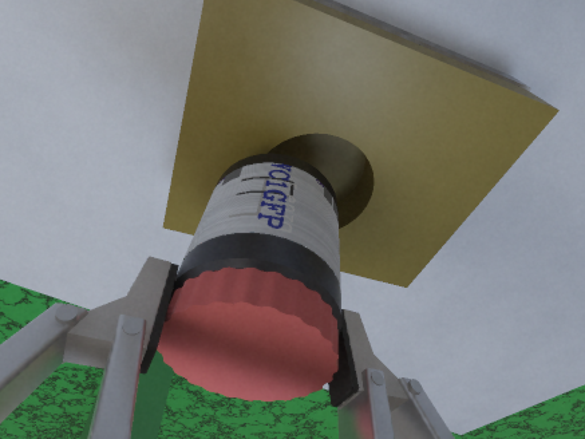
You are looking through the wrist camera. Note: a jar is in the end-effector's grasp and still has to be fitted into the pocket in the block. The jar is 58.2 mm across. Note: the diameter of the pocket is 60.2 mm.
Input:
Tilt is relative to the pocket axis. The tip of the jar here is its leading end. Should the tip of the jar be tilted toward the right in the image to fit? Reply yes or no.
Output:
no
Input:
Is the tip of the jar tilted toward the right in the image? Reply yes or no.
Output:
yes
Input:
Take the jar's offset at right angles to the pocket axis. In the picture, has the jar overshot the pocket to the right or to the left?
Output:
It has overshot to the left.
